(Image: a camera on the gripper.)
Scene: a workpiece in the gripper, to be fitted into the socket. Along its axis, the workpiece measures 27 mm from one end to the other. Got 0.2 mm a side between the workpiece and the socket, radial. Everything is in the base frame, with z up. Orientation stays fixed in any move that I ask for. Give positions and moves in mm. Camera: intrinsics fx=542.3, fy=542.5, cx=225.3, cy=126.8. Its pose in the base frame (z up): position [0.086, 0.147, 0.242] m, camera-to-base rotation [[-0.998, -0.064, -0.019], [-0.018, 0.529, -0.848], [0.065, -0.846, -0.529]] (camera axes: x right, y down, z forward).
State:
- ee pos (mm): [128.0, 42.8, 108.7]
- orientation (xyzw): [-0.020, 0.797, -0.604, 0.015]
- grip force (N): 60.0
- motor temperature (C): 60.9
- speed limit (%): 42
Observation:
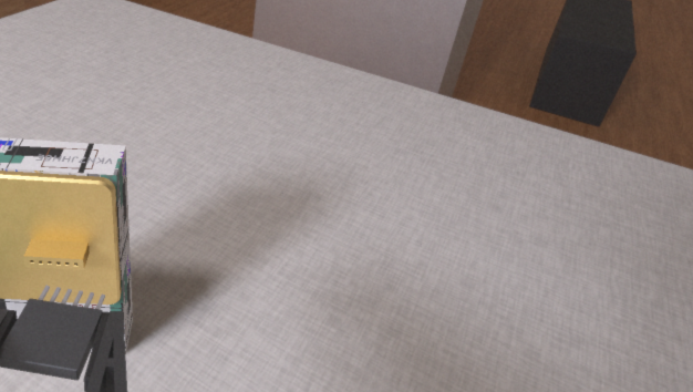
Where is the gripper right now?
[128.0, 42.8, 108.7]

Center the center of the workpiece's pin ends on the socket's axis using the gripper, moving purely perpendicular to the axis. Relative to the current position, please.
[22.0, 0.0, -33.7]
